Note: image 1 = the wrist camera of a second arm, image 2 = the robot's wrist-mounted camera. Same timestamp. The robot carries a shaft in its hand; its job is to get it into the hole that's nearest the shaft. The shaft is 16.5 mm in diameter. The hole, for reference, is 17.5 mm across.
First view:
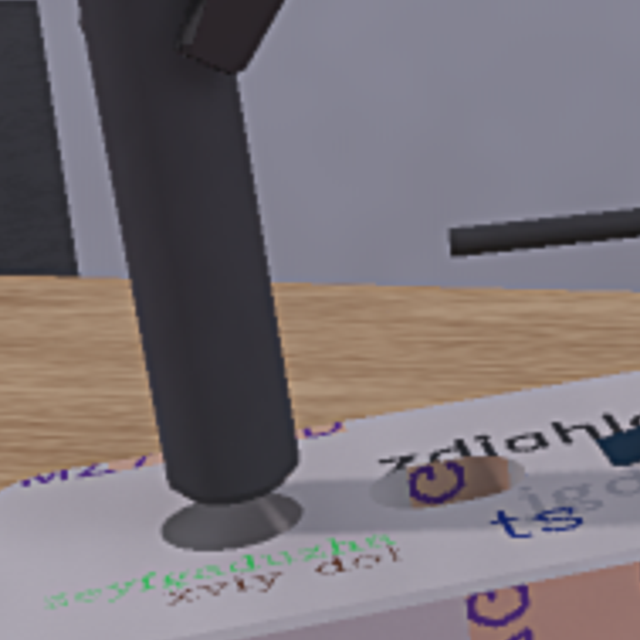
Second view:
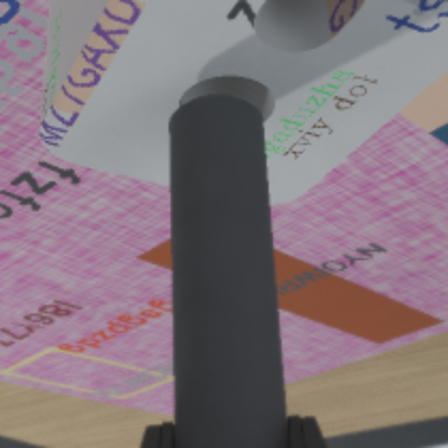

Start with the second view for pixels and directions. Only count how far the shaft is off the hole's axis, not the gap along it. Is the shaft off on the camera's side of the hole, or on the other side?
the camera's side
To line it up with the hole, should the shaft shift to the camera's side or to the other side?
the other side
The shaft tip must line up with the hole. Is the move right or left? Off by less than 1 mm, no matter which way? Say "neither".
right
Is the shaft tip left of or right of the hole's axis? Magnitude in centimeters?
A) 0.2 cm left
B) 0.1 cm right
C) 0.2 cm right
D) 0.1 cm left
A
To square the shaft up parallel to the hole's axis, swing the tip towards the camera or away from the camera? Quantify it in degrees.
2.5 degrees away
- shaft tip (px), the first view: [236, 483]
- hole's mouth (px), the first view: [232, 520]
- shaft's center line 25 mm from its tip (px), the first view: [203, 296]
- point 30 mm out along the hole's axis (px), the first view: [200, 291]
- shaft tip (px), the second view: [215, 114]
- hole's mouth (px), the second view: [227, 106]
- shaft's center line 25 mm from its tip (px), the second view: [222, 243]
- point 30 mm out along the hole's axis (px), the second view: [235, 255]
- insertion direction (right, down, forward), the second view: [-0.05, -0.87, 0.49]
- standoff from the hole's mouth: 0.4 cm
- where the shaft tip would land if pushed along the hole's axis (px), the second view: [215, 97]
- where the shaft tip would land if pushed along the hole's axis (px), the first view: [240, 509]
